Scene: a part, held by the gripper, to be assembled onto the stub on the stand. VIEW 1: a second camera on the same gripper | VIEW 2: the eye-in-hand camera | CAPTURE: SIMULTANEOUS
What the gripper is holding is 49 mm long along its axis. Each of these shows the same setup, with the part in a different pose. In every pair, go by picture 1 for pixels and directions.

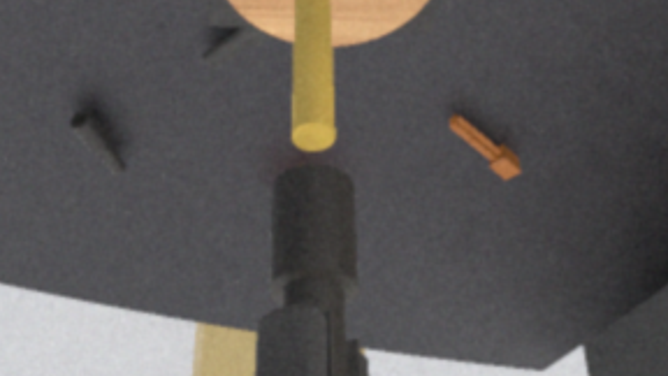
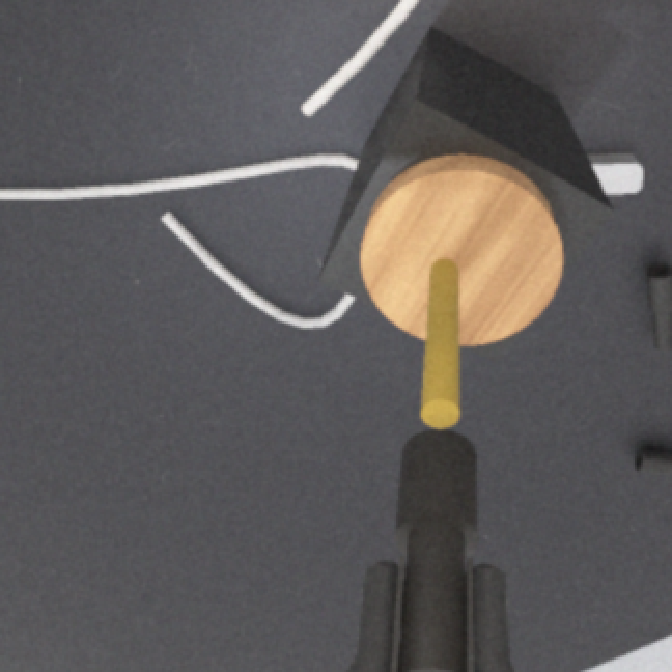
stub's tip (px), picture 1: (313, 137)

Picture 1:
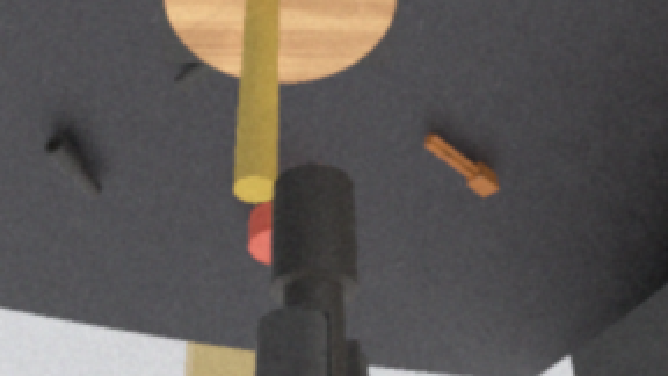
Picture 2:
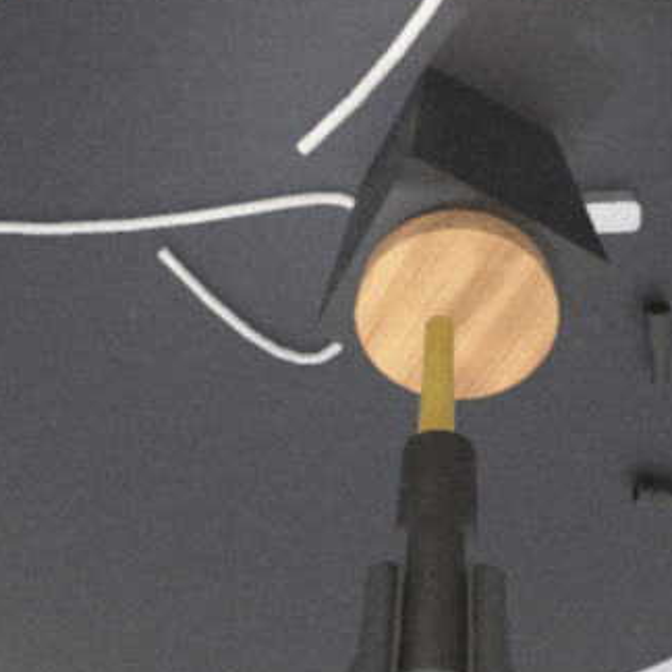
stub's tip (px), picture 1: (255, 189)

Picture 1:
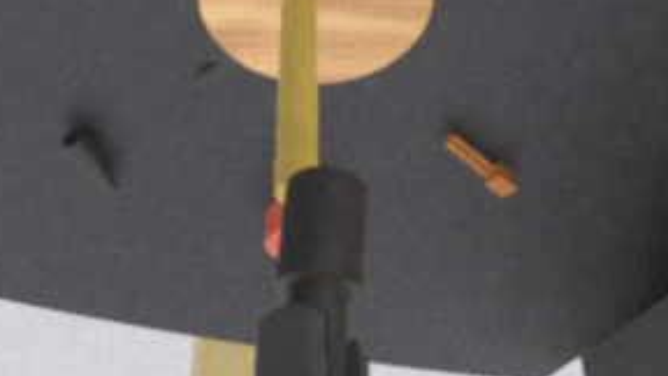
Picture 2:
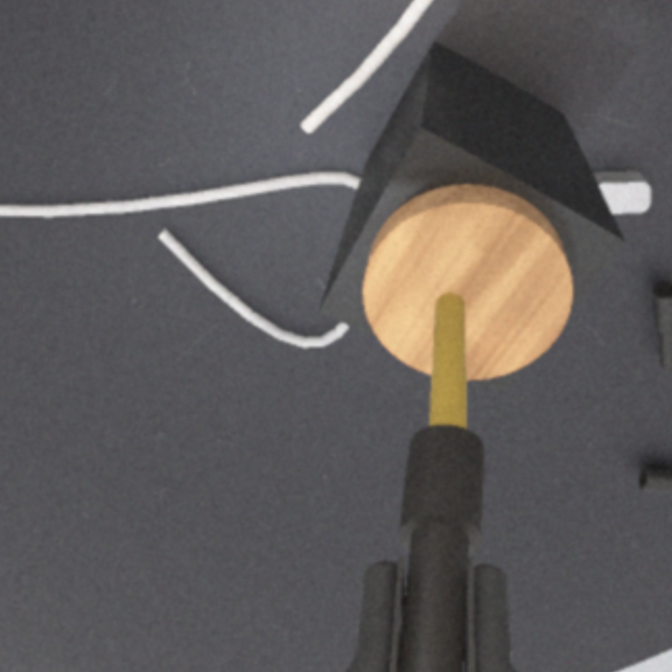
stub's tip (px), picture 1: (296, 194)

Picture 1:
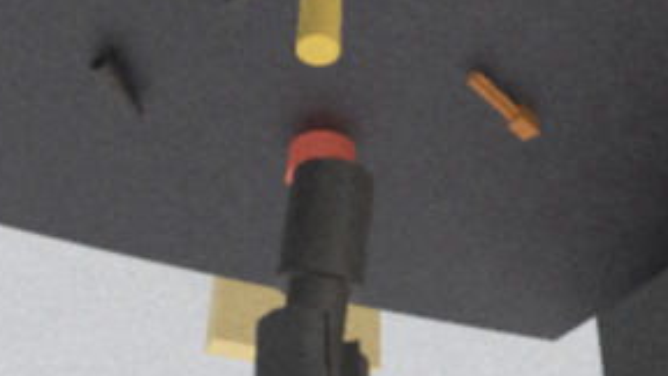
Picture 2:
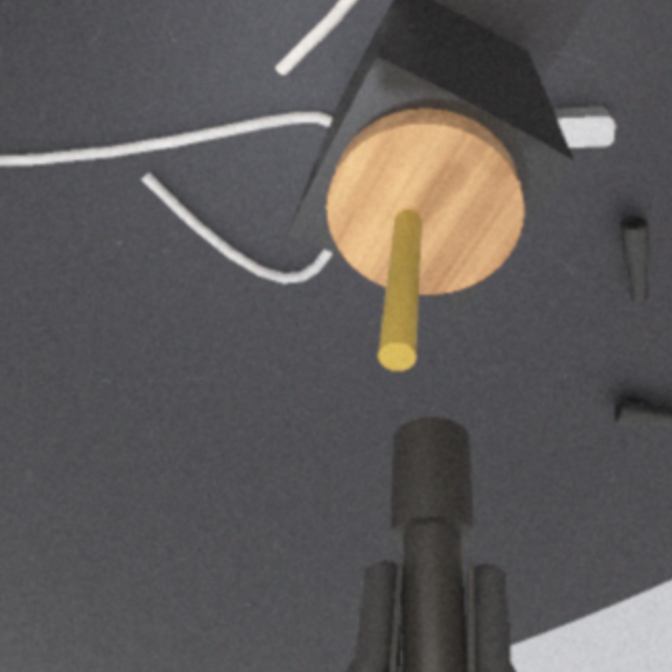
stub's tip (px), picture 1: (317, 50)
